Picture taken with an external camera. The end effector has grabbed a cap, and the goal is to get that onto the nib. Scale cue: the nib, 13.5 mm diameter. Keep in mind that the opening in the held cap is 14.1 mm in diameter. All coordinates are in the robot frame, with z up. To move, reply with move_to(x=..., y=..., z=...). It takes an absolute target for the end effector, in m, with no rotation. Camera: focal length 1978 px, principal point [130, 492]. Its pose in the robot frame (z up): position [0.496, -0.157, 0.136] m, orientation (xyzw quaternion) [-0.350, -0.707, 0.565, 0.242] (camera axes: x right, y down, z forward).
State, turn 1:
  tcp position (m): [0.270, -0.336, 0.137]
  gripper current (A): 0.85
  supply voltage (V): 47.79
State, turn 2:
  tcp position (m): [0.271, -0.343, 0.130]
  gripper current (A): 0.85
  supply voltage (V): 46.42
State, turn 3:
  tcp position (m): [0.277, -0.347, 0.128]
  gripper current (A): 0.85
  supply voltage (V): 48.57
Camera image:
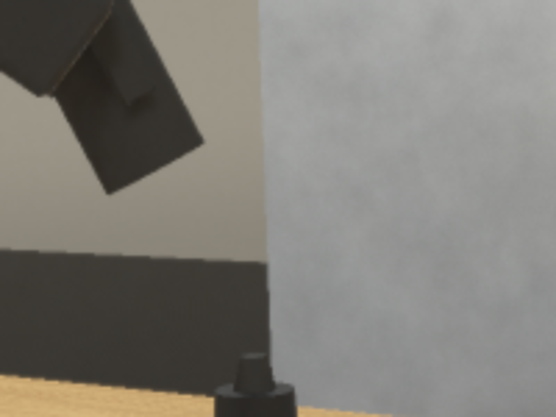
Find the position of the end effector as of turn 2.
[0.271, -0.343, 0.130]
